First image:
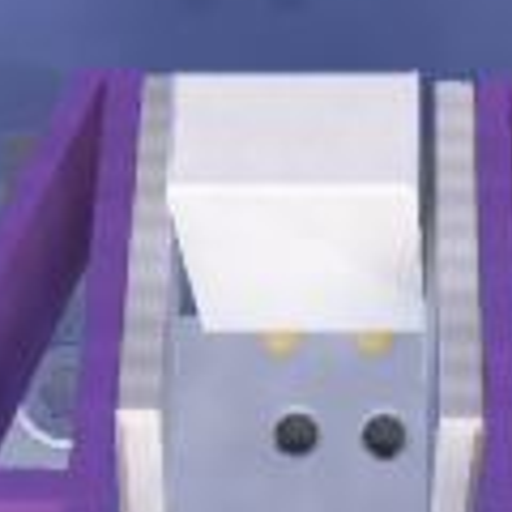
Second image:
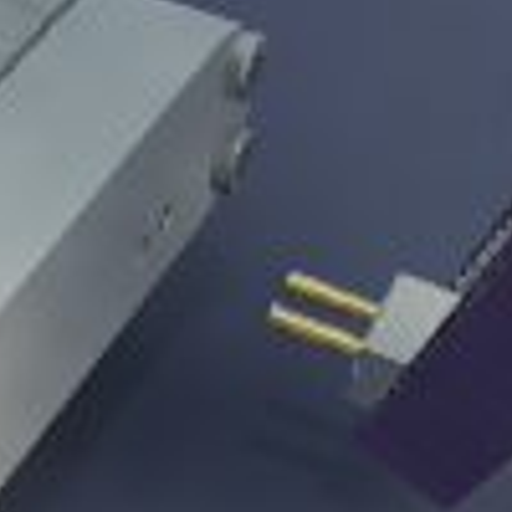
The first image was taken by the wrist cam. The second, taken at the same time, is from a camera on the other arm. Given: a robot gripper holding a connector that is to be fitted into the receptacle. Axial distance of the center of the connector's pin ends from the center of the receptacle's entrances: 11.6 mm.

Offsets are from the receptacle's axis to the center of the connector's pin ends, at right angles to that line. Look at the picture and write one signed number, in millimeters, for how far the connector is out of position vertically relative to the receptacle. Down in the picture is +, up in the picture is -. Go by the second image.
+1.5 mm
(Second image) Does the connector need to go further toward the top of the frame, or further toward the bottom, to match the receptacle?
Further toward the top
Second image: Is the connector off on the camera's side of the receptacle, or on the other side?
the other side
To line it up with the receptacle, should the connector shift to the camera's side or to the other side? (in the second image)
the camera's side
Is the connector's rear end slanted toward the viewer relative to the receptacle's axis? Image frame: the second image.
no
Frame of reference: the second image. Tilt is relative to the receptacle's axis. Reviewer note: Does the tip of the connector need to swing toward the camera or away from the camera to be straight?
The tip needs to swing 7° away from the camera.
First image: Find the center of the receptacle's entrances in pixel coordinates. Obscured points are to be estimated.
(340, 433)
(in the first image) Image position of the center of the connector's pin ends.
(325, 333)
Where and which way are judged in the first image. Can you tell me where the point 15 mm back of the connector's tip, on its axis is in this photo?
(308, 227)
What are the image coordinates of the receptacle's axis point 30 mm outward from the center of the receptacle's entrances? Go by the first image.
(353, 299)
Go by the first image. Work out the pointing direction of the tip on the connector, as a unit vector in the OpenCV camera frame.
[0.04, 0.45, 0.89]
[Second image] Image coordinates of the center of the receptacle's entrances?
(154, 233)
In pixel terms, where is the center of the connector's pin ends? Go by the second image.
(279, 297)
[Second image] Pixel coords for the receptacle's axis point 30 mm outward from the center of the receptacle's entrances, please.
(478, 350)
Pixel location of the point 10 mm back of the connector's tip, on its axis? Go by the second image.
(386, 340)
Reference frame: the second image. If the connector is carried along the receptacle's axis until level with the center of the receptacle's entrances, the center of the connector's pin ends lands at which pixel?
(156, 253)
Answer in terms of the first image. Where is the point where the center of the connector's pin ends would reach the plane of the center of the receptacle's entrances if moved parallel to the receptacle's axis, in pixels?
(322, 382)
